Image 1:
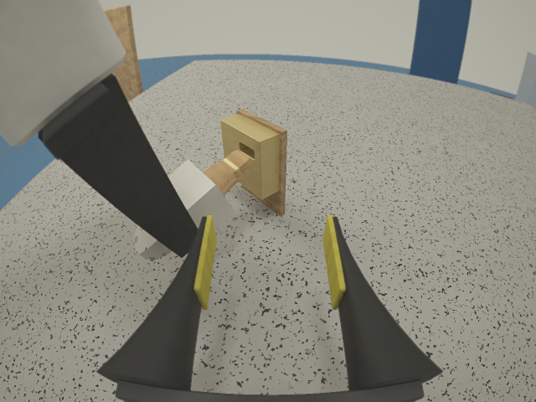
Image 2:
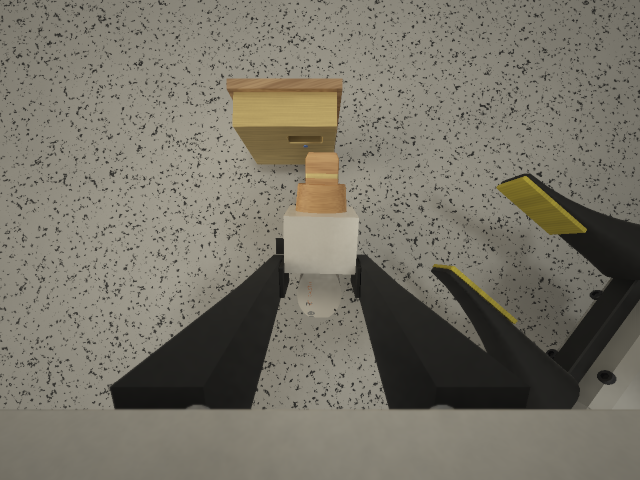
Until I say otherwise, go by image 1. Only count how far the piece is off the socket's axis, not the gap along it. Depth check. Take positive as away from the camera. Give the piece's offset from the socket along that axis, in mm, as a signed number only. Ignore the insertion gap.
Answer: -7.9
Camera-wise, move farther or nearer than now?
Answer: Farther
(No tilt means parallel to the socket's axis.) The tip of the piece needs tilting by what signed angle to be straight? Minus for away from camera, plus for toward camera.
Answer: -14°
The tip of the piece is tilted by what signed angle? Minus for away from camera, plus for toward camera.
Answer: +14°
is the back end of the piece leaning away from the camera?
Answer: yes
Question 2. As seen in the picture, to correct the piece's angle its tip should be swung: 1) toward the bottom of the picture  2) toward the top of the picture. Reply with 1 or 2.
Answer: 1
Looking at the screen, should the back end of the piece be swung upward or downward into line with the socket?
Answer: upward
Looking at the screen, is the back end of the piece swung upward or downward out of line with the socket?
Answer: downward
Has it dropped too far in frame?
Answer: Yes
